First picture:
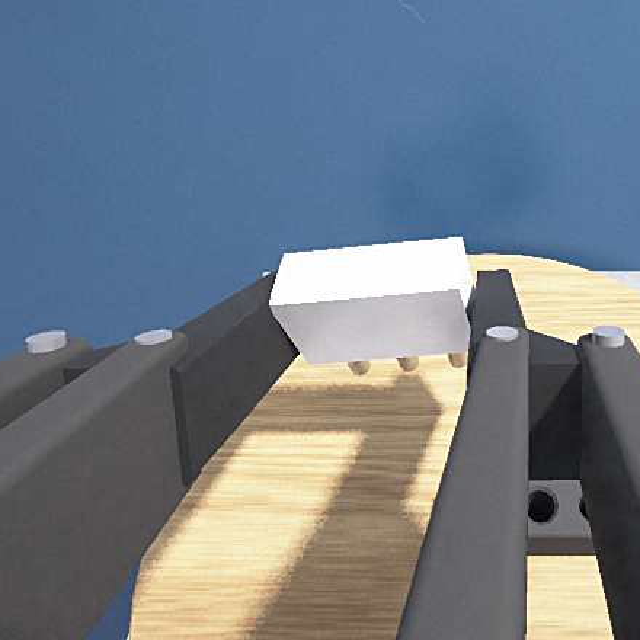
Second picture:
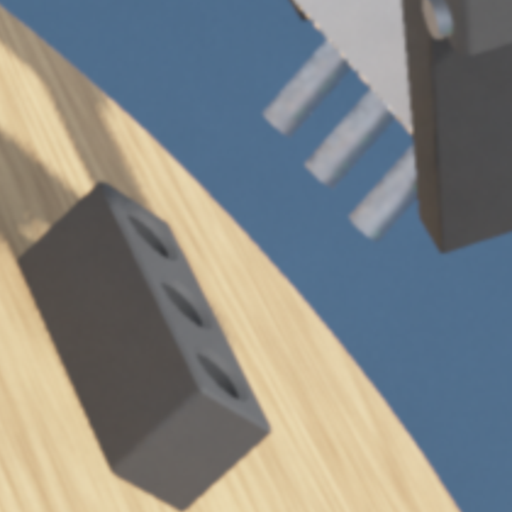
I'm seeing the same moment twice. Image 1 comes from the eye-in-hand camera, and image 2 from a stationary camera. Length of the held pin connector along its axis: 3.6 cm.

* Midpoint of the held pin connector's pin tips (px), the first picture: (409,363)
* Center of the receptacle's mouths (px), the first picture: (539,505)
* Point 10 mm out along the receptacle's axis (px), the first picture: (542,488)
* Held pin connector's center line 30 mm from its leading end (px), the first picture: (374,286)
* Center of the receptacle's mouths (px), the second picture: (185,301)
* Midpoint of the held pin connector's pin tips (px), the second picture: (319,175)
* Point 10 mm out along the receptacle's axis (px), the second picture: (249,242)
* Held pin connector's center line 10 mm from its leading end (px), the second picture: (373,114)
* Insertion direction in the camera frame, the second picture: [-0.72, 0.65, 0.24]
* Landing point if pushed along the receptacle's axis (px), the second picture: (254,236)
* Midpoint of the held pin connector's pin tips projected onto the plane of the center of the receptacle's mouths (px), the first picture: (414,386)
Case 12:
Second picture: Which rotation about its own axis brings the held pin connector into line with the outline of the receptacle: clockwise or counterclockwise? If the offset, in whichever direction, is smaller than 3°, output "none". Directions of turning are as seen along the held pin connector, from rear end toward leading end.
none
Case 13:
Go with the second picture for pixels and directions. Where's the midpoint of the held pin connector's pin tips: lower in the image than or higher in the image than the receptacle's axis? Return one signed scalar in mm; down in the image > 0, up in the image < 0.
0
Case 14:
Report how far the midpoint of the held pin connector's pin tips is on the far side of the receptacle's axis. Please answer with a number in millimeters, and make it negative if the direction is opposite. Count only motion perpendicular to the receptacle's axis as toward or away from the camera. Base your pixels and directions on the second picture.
41
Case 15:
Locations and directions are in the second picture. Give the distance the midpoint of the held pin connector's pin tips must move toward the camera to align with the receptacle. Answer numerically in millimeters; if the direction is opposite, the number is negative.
41
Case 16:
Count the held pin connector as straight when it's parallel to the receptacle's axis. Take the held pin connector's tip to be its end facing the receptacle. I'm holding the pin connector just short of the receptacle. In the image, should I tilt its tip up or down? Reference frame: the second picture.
Up
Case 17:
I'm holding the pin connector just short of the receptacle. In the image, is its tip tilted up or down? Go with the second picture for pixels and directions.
Down
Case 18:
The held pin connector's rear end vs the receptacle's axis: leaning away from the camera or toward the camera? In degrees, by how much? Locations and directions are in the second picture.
Away, 5°
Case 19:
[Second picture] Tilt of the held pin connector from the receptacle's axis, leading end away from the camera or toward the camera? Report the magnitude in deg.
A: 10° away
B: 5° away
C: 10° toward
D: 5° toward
D
